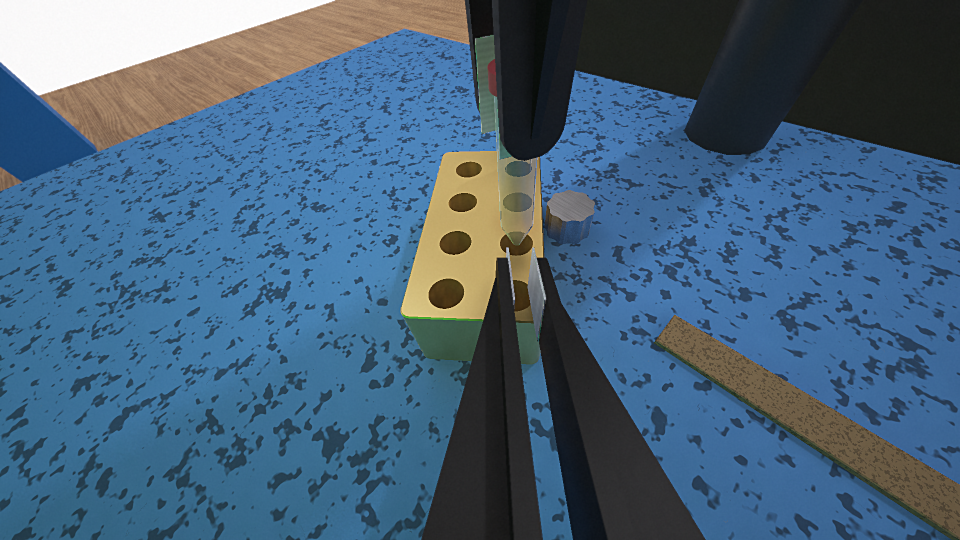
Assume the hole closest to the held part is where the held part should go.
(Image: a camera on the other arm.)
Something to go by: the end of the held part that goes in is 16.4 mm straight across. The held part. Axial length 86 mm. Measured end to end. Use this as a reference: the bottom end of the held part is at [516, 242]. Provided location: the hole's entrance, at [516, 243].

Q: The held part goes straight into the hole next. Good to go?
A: Yes. It's lined up and straight, so guide it straight in.
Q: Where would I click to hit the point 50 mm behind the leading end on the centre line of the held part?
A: [517, 161]
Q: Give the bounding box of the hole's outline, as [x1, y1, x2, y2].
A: [500, 231, 532, 255]
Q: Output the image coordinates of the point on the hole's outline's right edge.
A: [532, 243]
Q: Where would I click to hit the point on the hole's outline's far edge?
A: [516, 231]
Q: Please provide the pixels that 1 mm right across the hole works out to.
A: 1.9
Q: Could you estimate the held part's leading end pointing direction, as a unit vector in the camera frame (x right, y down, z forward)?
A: [0.09, 0.61, 0.79]
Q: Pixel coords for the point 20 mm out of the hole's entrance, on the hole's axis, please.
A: [516, 215]
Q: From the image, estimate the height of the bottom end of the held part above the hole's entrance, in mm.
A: 0 mm
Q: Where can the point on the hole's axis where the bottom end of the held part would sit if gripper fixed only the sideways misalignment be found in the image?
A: [516, 242]
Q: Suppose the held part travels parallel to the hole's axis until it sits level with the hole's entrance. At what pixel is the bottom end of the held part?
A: [516, 243]
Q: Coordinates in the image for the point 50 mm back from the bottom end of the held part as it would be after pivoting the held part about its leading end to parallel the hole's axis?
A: [517, 161]
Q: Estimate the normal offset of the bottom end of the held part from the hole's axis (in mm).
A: 0 mm
